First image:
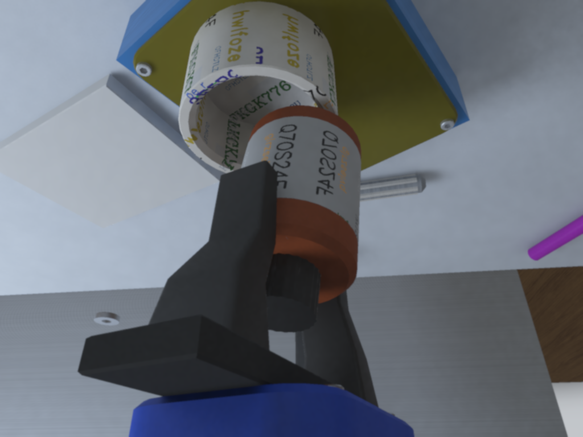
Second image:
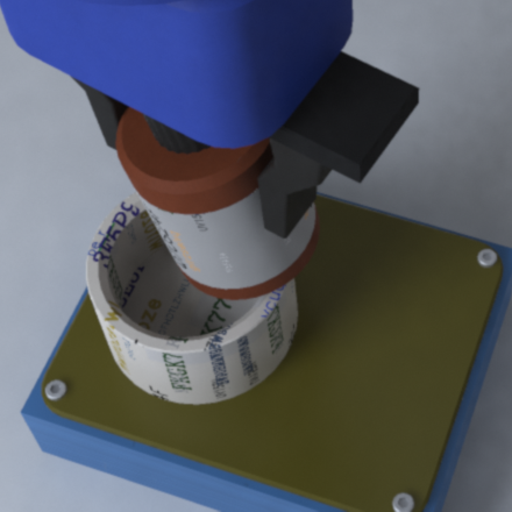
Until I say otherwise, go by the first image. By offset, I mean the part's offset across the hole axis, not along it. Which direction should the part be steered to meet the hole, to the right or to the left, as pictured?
It should be steered to the left.
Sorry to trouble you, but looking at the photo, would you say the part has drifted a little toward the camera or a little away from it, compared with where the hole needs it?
away
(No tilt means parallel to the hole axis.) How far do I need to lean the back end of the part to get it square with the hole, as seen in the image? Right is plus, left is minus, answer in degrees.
7.3°
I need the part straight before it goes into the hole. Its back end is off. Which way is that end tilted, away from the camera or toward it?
Toward the camera.
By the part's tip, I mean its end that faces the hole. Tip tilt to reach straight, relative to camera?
7.0° toward the camera.
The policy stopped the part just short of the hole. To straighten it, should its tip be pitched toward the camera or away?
Its tip should be pitched toward the camera.
